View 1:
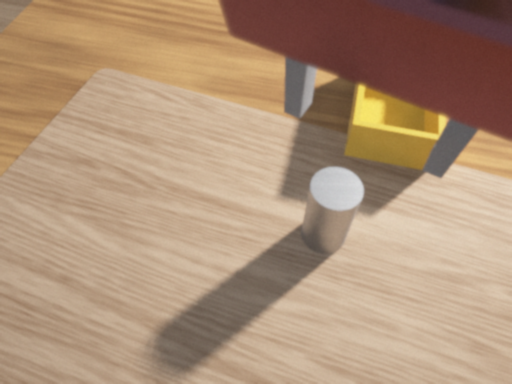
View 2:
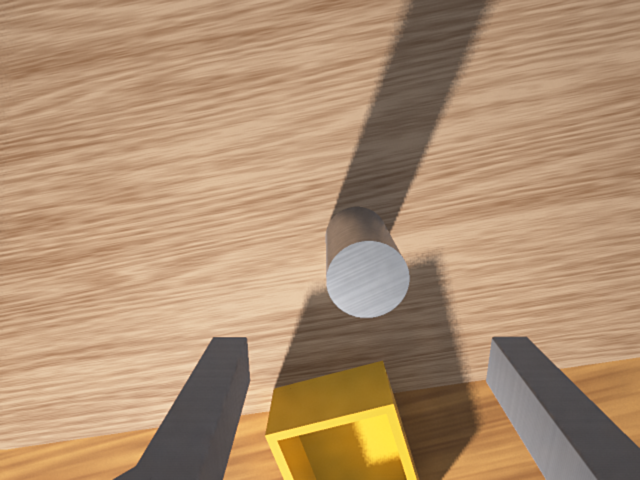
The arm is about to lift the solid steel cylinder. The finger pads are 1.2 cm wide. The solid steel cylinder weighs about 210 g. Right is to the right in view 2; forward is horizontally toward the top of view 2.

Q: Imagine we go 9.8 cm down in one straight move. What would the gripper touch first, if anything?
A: The table
